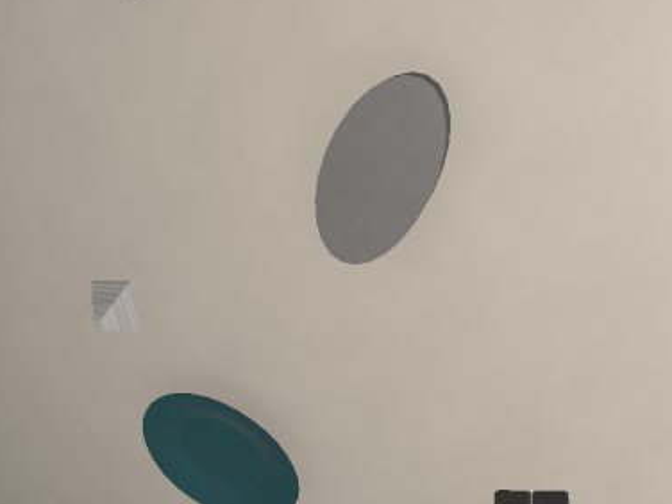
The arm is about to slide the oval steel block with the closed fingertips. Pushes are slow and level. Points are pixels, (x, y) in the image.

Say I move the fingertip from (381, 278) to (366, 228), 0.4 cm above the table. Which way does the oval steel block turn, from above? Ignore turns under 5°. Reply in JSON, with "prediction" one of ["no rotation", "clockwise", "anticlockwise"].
{"prediction": "clockwise"}
